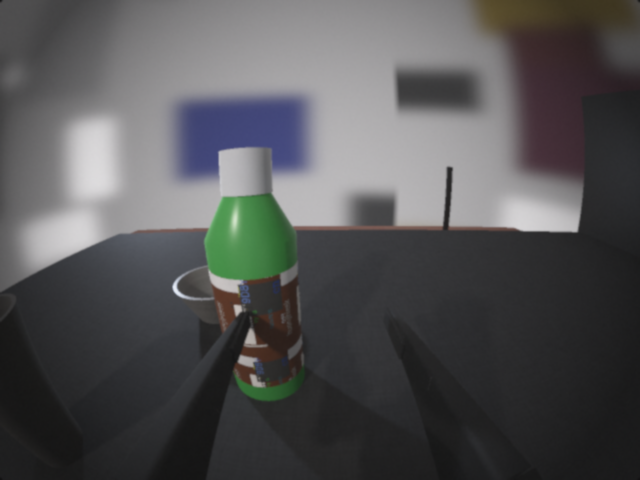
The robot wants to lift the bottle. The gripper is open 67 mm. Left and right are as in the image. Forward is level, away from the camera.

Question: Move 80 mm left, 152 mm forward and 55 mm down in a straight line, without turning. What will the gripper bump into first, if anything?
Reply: The bottle
